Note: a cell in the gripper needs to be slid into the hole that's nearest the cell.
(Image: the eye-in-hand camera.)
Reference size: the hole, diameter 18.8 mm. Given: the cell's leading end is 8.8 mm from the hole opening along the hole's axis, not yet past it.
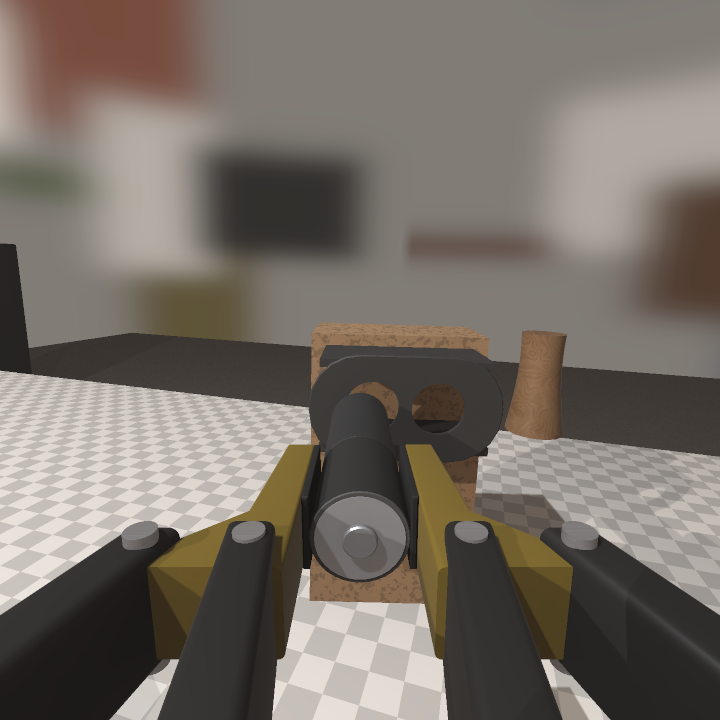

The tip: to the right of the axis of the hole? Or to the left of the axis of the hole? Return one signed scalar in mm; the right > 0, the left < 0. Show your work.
Tip at [359, 419], hole at [372, 407]
Gap along the axis ≈ 8.8 mm
Pushed straight in, it lands at [359, 410]
Its miss has a component of 12.3 px to the left
Scale that way ≈ 2.86 px/mm
Offset = 12.3 / 2.86 = 4.3 mm
Answer: -4.3
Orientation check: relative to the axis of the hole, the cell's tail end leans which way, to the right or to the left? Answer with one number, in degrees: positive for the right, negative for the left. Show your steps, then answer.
Tip at [359, 419]
50 mm back along its center line: [359, 496]
If it were straight, that would be at [359, 496]
The difference has a component of 0.0 px to the right
At about 4.67 px/mm, that's 0.0 / 4.67 = 0.0 mm
Its tail end leans asin(0.0 / 50) = 0° that way
Answer: 0
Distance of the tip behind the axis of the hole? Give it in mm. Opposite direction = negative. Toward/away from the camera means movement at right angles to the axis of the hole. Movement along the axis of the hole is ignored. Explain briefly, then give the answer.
Tip at [359, 419], hole at [372, 407]
Gap along the axis ≈ 8.8 mm
Pushed straight in, it lands at [359, 410]
Its miss has a component of 2.5 px away from the viewer
Scale that way ≈ 2.74 px/mm
Offset = 2.5 / 2.74 = 0.9 mm
Answer: 0.9
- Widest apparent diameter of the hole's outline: 54 px
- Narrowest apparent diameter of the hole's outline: 51 px
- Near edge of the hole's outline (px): [371, 381]
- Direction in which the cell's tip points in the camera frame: [0.00, -0.19, 0.98]
